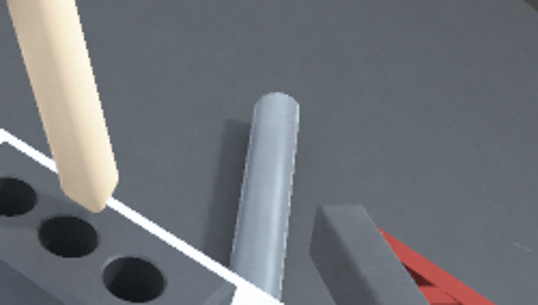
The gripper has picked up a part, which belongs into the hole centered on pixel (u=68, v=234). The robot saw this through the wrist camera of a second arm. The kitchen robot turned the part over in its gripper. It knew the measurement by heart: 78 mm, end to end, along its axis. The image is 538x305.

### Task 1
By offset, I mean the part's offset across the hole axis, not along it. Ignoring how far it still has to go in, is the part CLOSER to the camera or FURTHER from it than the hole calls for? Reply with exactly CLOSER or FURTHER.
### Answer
FURTHER

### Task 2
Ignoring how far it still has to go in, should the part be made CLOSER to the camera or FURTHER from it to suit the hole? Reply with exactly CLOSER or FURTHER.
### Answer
CLOSER

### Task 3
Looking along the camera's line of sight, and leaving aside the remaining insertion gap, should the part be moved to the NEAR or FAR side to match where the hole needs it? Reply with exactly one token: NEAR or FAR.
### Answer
NEAR

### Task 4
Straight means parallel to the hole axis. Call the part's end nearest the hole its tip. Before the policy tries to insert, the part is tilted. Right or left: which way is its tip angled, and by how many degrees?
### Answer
Right, 19 degrees

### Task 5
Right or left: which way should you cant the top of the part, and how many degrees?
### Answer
Right, 19 degrees

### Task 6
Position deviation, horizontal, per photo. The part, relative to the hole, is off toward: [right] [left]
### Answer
Right

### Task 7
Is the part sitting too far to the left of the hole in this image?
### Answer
No

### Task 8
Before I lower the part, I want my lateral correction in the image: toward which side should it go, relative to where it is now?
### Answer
The left.
